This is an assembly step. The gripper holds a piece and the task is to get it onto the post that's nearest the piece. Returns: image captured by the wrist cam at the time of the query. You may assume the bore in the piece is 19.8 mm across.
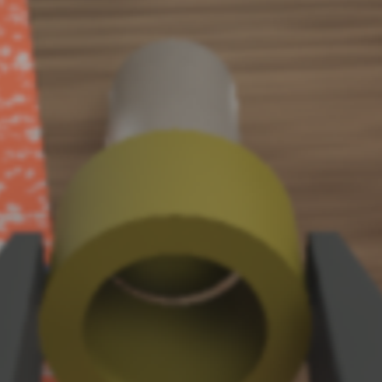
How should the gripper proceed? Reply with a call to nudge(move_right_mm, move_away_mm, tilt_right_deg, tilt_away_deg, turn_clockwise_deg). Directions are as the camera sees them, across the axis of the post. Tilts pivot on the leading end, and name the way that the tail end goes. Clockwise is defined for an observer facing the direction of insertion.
nudge(-0.3, 0.0, 0, 0, 0)

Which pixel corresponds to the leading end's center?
[175, 235]

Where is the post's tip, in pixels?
[172, 235]

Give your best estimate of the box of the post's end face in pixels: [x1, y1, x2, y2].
[95, 167, 249, 298]

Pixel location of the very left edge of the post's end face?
[95, 234]

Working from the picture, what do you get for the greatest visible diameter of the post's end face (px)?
154 px

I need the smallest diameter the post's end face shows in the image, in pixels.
131 px

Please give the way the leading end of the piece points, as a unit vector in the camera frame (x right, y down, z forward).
[0.00, -0.48, 0.88]

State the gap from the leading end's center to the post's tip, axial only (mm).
0.2 mm

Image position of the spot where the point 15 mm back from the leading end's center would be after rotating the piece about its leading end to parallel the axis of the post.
[175, 306]

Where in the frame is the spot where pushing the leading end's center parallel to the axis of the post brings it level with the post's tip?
[175, 234]
